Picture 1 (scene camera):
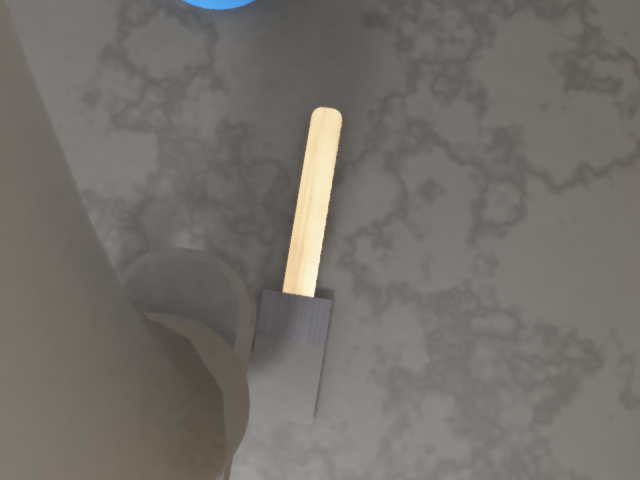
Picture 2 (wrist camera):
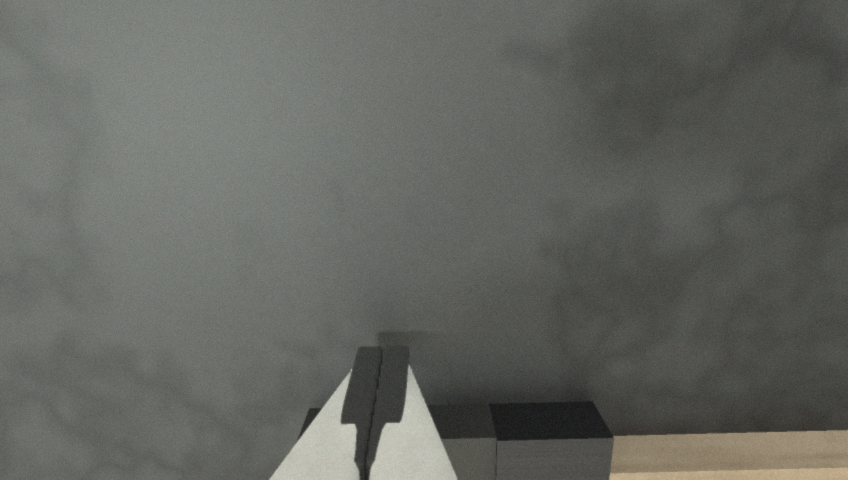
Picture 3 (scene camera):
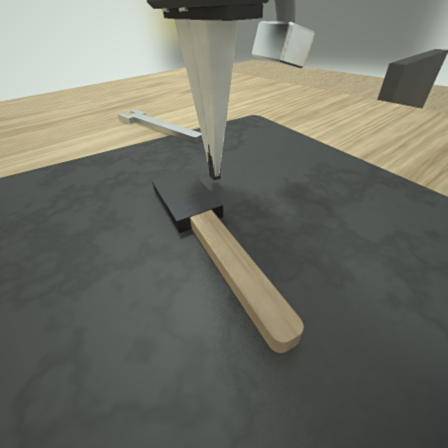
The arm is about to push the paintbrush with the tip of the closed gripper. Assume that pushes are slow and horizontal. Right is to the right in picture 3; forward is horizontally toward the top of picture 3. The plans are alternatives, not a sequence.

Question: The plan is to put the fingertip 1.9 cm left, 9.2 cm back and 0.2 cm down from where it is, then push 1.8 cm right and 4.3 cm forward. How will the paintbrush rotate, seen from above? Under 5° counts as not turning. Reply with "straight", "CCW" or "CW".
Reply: straight

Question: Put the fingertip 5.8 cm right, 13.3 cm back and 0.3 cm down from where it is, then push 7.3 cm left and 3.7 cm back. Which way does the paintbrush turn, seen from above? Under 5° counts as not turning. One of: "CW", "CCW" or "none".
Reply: CW

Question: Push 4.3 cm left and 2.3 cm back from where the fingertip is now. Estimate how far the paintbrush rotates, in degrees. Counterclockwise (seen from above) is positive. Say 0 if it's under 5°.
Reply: 18
